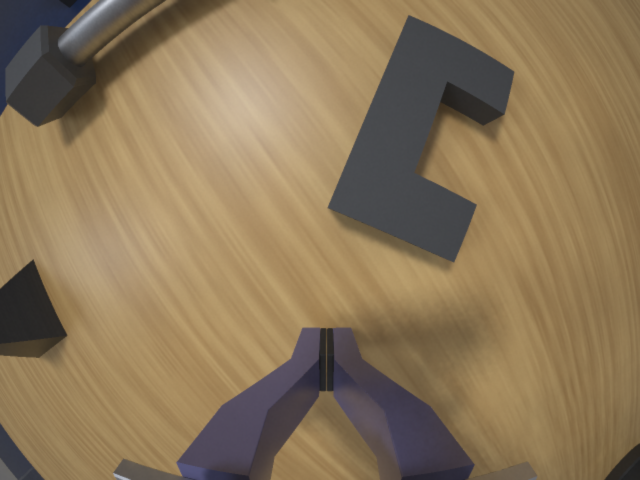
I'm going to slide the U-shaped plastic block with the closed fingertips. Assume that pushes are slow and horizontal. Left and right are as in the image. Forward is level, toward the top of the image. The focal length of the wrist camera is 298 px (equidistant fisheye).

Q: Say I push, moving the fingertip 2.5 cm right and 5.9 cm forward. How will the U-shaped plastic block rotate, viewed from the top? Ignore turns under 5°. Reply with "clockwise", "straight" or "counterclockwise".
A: straight

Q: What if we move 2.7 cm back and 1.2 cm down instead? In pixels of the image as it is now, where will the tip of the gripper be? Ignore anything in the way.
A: (326, 382)
